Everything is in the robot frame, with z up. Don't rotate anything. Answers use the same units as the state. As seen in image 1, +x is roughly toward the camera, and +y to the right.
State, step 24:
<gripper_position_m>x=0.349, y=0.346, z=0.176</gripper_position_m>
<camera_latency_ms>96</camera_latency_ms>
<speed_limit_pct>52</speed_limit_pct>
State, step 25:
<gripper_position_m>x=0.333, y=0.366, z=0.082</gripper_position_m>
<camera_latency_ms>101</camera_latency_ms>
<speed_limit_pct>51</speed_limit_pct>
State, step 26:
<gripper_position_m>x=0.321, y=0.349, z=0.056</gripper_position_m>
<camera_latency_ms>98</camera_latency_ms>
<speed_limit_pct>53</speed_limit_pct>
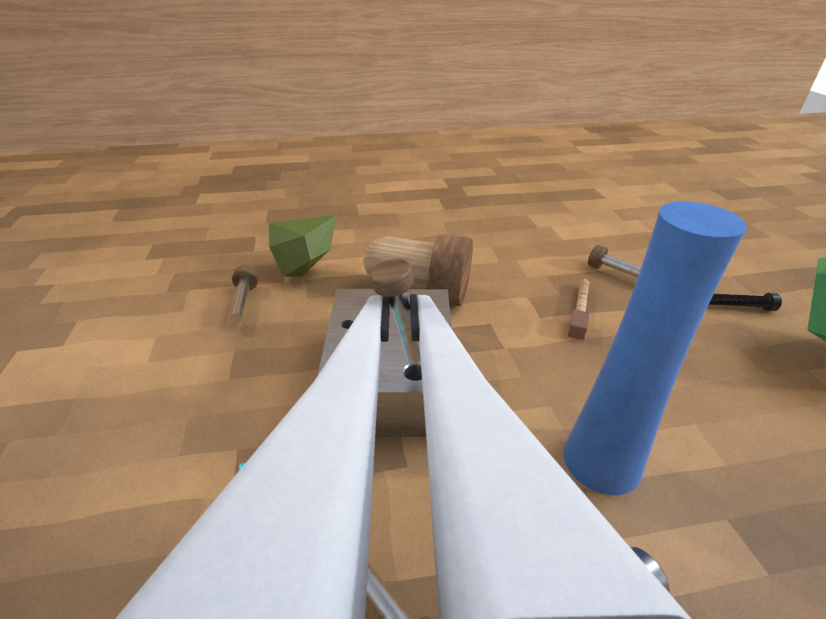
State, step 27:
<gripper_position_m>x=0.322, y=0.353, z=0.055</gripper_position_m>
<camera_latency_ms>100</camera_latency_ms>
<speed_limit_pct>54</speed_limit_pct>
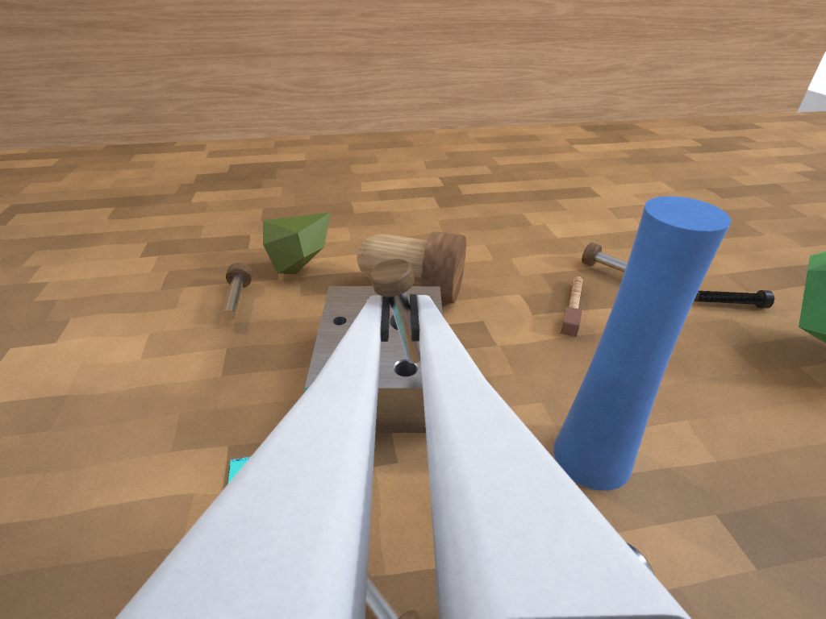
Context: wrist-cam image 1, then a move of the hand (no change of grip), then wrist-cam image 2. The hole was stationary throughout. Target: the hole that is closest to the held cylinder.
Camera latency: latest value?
100 ms

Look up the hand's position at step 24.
x=0.349, y=0.346, z=0.176

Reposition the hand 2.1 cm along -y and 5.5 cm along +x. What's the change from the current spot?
x=0.055, y=-0.021, z=0.000
